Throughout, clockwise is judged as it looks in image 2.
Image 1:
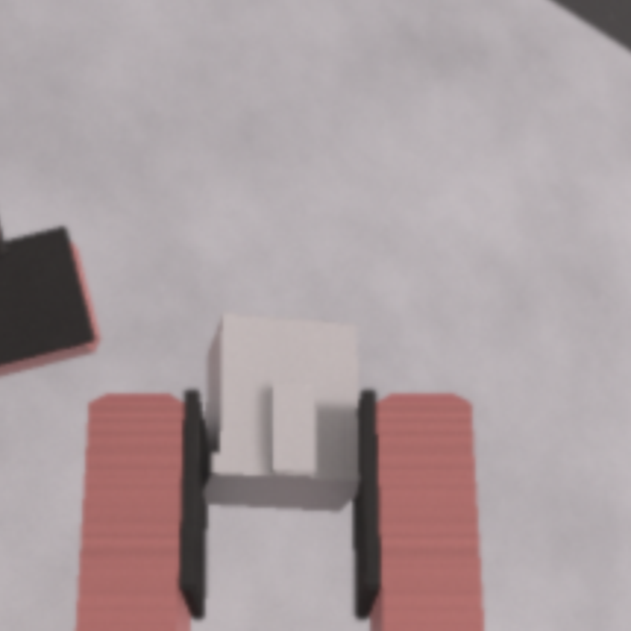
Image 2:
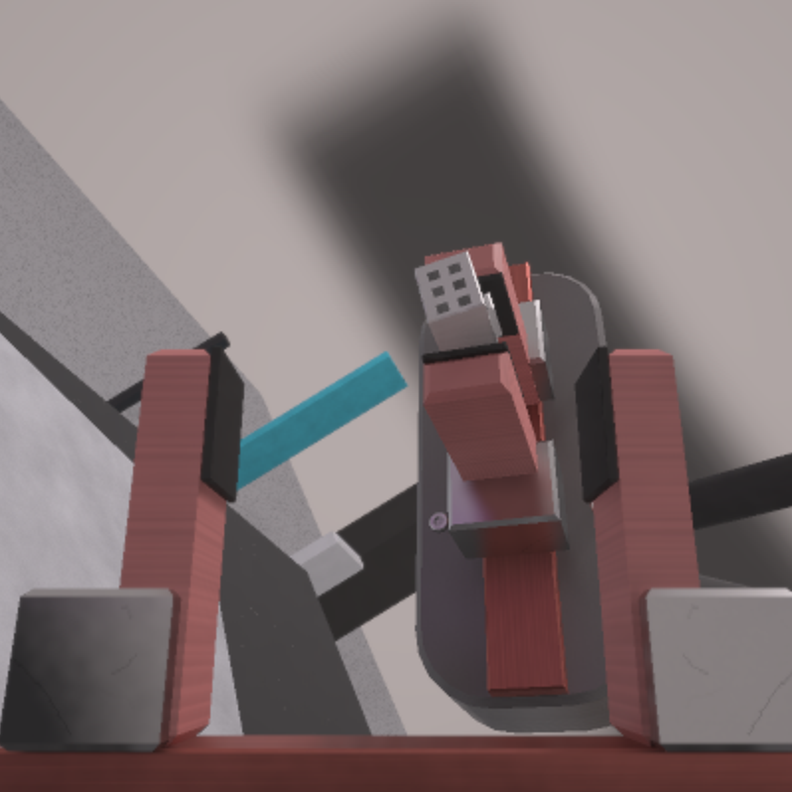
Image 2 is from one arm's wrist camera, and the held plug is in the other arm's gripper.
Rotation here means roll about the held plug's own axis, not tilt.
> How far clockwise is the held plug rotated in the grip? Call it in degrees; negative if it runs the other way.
-11.8
